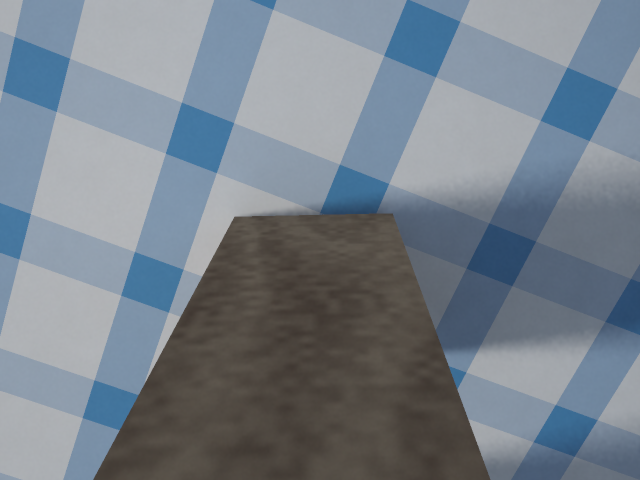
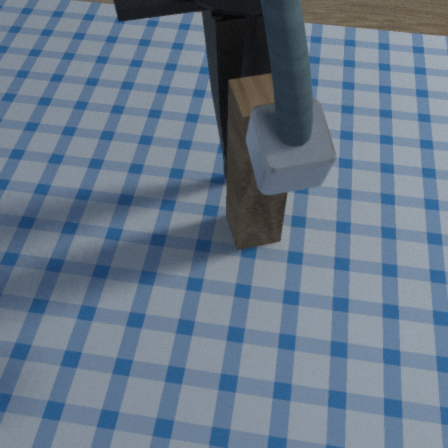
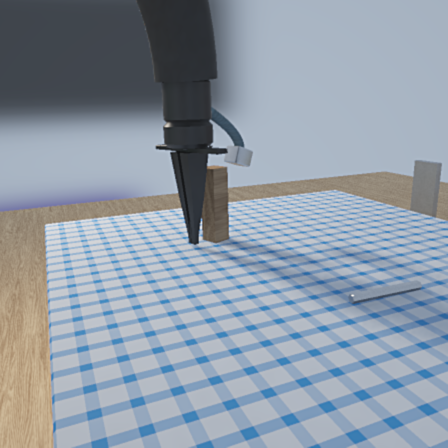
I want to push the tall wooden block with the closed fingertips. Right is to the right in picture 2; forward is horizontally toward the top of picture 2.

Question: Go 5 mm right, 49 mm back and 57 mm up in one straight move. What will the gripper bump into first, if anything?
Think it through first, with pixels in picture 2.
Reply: Path of the gripper's tip: [235, 173] to [249, 167]
Height above the table: 5 mm to 62 mm
After 25 mm, a finger hits the tall wooden block at [245, 77].
Answer: The tall wooden block
